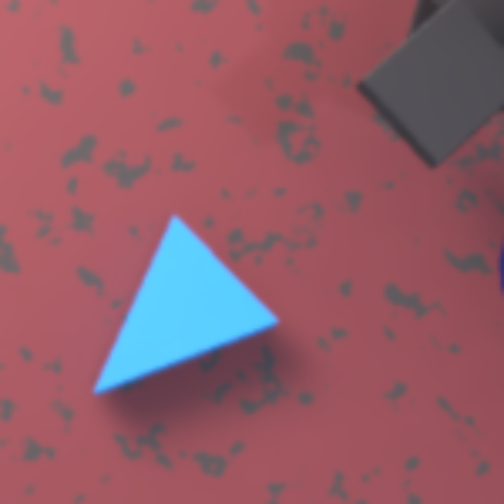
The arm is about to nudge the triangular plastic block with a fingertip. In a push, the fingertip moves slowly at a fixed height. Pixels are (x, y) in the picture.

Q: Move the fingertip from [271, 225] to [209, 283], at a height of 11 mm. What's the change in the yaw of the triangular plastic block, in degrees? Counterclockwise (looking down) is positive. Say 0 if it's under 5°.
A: 0
